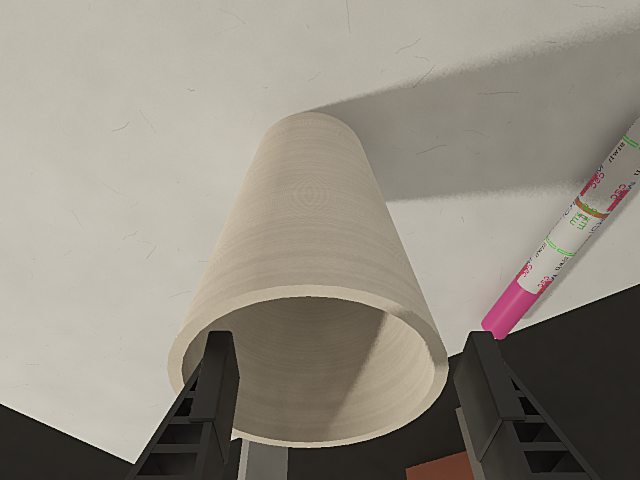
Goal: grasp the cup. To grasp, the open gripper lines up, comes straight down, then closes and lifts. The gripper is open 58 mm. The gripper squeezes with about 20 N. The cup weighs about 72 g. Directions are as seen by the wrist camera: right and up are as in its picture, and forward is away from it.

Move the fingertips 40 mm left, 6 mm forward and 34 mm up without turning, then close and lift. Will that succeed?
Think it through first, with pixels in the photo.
Open fingertips: (91, 222) and (305, 223)
Their height above the table: 84 mm
Way in: a finger hits the cup at (328, 283).
Answer: No.

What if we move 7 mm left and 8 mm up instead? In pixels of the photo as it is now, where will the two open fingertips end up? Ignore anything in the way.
(207, 324) and (431, 324)

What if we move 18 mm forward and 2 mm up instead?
(248, 332) and (440, 332)

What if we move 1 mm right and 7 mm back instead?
(233, 363) and (472, 362)

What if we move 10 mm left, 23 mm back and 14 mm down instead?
(167, 454) and (449, 453)
